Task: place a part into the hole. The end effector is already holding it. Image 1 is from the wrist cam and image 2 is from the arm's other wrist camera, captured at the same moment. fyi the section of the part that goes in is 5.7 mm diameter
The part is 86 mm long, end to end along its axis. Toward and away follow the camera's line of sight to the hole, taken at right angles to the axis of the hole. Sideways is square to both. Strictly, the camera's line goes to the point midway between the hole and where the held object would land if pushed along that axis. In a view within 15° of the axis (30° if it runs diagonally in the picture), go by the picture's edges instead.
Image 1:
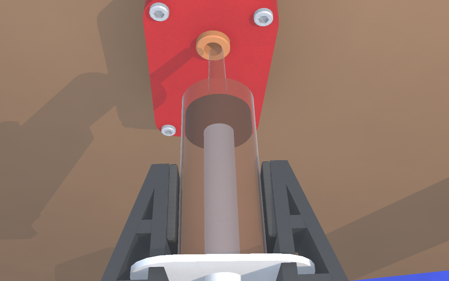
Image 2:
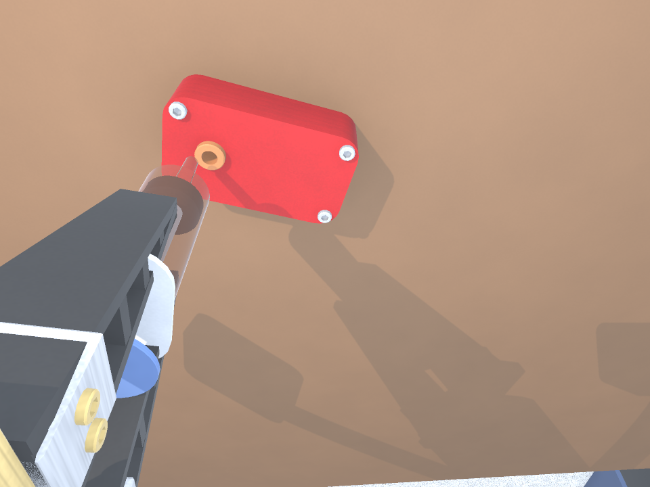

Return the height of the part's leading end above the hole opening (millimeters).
6.4 mm

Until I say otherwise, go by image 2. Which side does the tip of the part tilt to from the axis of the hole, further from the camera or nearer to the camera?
further

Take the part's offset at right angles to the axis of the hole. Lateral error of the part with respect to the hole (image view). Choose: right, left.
Left

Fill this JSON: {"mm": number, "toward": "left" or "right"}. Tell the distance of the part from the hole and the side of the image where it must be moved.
{"mm": 5.2, "toward": "right"}

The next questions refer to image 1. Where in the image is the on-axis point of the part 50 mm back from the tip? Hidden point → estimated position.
[220, 194]

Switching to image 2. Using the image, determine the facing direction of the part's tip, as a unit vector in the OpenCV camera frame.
[-0.02, -0.65, 0.76]

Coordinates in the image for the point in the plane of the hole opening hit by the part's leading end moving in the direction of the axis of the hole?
[196, 152]

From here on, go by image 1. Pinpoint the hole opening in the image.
[213, 49]

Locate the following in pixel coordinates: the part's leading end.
[216, 51]

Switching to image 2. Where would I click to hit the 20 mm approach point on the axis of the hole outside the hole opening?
[197, 188]

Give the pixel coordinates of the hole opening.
[209, 158]

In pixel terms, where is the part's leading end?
[191, 161]

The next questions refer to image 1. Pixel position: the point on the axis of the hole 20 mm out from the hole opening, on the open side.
[211, 95]

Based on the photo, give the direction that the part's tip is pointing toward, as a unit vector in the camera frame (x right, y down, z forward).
[-0.03, -0.83, 0.56]

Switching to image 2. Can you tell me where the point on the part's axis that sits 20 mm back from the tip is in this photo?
[177, 192]

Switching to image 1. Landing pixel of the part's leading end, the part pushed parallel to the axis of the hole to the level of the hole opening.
[216, 37]

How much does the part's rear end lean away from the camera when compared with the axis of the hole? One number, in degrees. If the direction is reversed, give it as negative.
0

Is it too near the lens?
Yes
